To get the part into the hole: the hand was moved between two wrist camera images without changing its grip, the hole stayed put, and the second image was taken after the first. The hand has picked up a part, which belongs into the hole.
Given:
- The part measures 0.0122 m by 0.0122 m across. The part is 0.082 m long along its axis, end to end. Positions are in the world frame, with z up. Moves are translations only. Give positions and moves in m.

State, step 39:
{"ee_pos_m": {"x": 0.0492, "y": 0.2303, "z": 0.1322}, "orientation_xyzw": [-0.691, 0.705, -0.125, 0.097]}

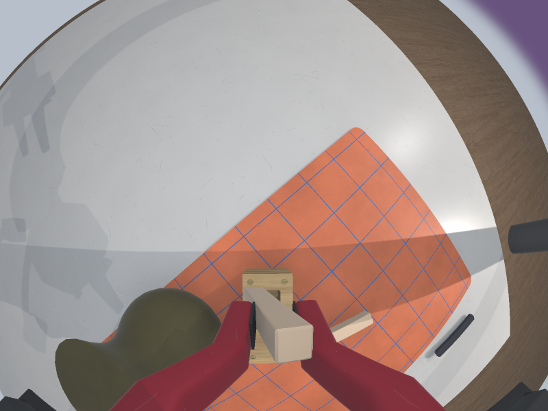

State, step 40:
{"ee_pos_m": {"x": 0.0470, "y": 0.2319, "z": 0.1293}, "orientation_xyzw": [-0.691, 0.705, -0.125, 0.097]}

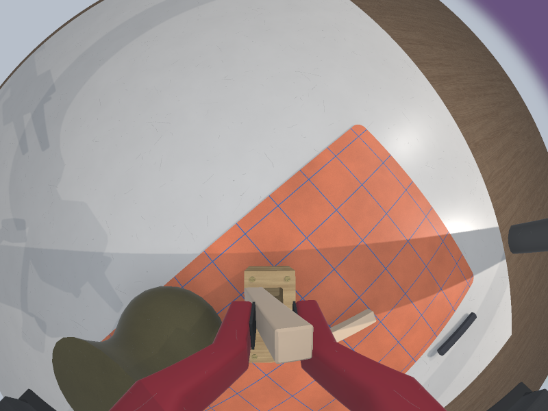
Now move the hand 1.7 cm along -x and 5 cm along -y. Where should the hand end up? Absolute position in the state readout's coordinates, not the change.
{"x": 0.0300, "y": 0.1819, "z": 0.1293}

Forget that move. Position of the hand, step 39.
{"x": 0.0492, "y": 0.2303, "z": 0.1322}
